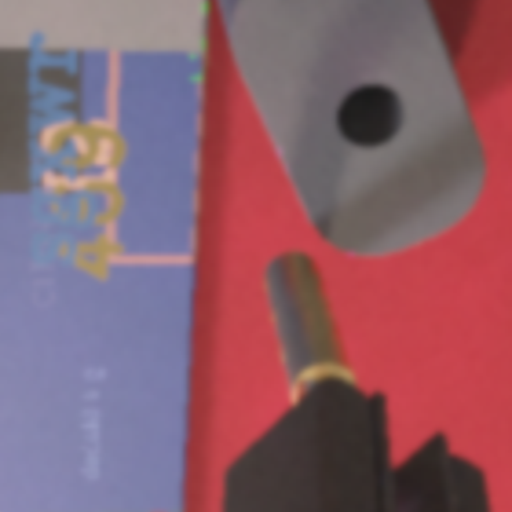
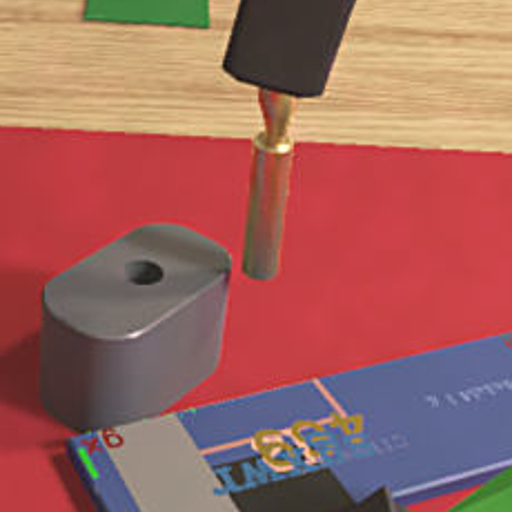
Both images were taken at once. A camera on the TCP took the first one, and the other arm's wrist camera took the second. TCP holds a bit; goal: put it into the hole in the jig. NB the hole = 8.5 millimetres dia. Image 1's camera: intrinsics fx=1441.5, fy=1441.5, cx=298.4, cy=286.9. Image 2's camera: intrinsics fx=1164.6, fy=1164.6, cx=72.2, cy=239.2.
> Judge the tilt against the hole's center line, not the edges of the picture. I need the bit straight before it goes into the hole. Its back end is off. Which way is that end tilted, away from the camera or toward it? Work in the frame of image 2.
Toward the camera.
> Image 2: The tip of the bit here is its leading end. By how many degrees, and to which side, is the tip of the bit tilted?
2° to the right
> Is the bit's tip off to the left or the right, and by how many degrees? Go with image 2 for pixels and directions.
The right, 2°
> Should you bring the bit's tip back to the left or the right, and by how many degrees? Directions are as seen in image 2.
The left, 2°
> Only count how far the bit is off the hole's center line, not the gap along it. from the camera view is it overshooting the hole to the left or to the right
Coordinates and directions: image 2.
to the right
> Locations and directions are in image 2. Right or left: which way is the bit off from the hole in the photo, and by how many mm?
Right, 22.7 mm
